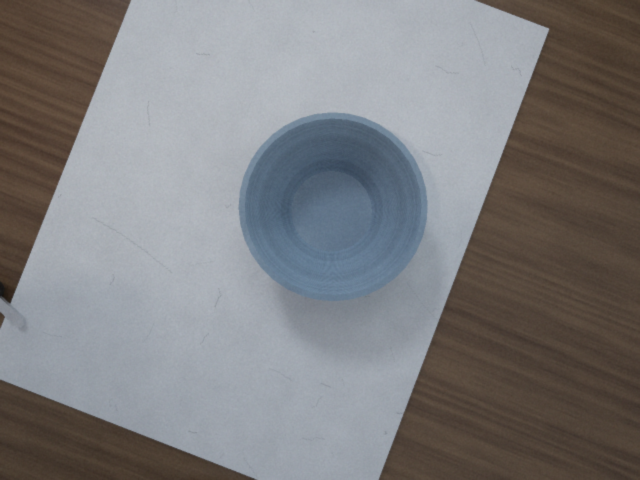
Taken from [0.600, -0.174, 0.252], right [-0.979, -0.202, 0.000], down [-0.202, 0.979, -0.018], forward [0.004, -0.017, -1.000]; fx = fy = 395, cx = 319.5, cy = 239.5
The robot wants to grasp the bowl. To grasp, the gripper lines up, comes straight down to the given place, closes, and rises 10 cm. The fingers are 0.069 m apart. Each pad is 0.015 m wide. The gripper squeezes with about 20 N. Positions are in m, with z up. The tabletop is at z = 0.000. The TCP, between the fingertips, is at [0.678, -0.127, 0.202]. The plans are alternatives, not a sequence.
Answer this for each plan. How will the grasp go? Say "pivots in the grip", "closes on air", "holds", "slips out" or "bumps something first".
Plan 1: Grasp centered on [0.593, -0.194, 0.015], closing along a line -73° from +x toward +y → bumps something first
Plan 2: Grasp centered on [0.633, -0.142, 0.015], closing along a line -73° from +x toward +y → bumps something first
